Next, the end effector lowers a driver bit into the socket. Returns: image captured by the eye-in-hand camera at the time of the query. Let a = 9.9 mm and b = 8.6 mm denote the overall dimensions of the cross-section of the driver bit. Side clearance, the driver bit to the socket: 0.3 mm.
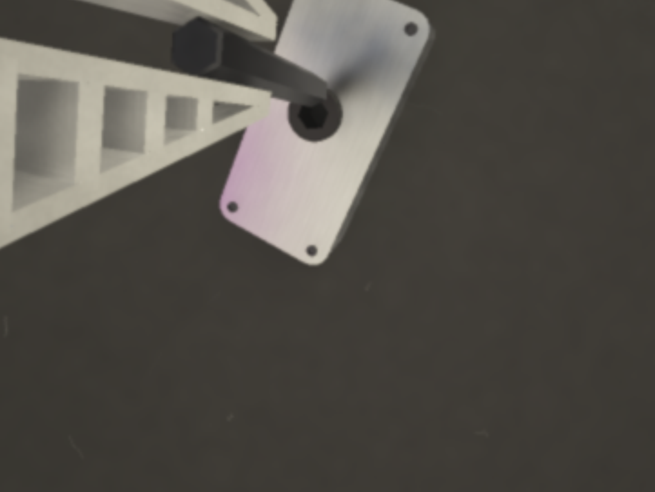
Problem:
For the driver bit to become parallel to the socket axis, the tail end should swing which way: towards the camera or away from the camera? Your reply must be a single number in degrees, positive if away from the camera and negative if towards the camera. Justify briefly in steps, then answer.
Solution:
Leading end at x=313, y=90
50 mm back along its center line: x=247, y=66
If it were straight, that would be at x=232, y=98
The difference has a component of 19.3 px towards the camera
At about 4.56 px/mm, that's 19.3 / 4.56 = 4.2 mm
Its tail end leans asin(4.2 / 50) = 5° that way, so its leading end points away from the camera
Final answer: +5
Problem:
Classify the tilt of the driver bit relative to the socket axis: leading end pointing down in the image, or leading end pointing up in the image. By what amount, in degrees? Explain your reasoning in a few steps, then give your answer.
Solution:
Leading end at x=313, y=90
50 mm back along its center line: x=247, y=66
If it were straight, that would be at x=232, y=98
The difference has a component of 29.3 px up in the image
At about 5.16 px/mm, that's 29.3 / 5.16 = 5.7 mm
Its tail end leans asin(5.7 / 50) = 7° that way, so its leading end points down in the image
Final answer: 7 degrees down
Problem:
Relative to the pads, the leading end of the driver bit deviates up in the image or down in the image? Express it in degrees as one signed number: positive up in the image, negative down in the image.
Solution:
0
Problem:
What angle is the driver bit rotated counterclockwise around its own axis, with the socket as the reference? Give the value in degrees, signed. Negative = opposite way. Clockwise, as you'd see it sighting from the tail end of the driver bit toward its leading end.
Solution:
+20
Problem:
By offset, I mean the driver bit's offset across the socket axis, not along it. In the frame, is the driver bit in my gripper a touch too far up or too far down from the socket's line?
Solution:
up
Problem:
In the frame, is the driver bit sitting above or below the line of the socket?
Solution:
Above
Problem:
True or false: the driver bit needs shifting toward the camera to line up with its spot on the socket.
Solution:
False
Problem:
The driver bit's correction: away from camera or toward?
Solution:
Away from the camera.
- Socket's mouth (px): x=312, y=114
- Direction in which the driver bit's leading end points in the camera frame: [0.25, -0.05, 0.97]
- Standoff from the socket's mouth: 10.1 mm
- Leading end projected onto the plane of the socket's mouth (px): x=323, y=89
